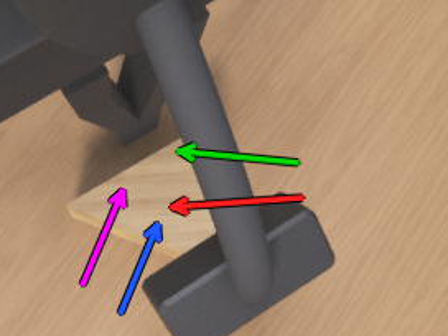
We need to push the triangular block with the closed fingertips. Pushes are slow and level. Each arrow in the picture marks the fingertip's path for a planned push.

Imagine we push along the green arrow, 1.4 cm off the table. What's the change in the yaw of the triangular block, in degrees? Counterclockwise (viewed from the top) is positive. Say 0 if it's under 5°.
34
